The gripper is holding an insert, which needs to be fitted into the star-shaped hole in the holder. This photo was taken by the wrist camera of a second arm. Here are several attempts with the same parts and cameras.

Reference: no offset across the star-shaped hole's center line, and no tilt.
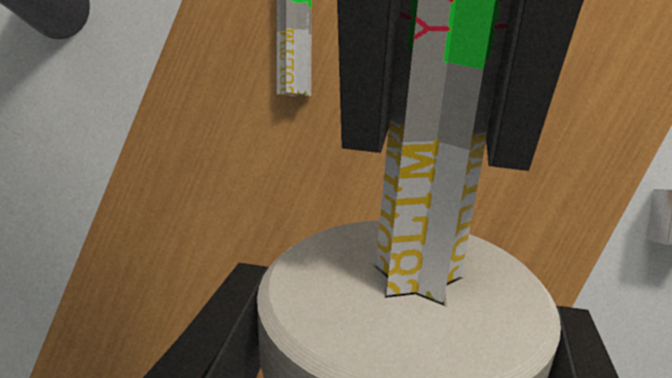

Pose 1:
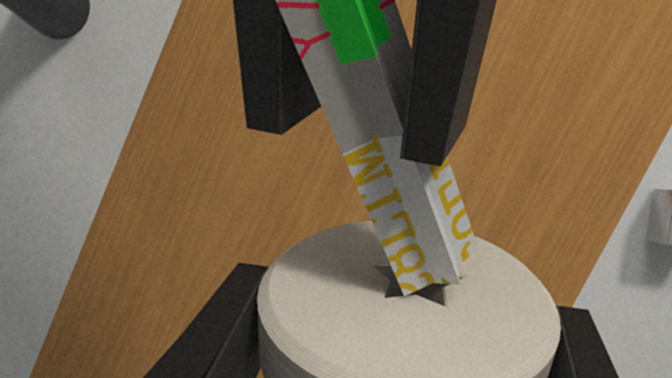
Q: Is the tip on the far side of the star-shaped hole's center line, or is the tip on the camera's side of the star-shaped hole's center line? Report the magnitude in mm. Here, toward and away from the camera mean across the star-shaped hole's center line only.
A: 1 mm to the camera's side
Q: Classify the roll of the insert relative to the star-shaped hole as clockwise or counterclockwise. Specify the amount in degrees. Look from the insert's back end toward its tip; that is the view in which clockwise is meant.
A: 2 degrees clockwise
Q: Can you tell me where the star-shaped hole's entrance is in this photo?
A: [417, 278]
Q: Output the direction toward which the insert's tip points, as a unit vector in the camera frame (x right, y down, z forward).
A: [0.35, 0.79, 0.51]
